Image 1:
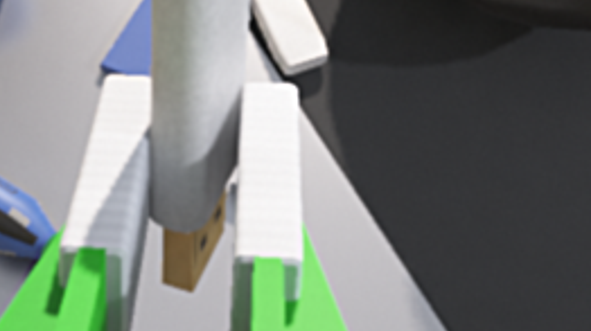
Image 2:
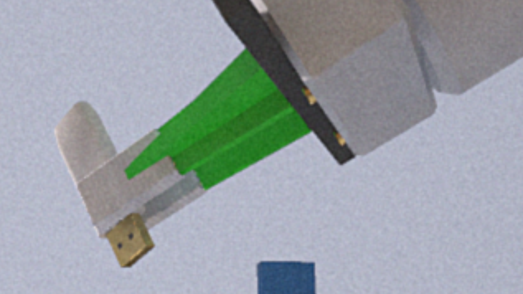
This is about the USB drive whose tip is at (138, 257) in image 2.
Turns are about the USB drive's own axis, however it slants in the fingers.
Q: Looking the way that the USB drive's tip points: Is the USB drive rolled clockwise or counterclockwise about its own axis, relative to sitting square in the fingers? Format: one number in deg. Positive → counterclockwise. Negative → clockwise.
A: -17

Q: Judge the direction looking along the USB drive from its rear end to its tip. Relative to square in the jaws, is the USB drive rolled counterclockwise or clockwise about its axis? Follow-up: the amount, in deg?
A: Clockwise, 17°

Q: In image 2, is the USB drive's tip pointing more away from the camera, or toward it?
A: Toward

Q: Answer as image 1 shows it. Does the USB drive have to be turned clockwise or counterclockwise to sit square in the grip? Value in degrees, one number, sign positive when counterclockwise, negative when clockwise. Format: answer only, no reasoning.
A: 17

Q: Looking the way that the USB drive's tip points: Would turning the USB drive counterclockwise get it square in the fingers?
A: Yes
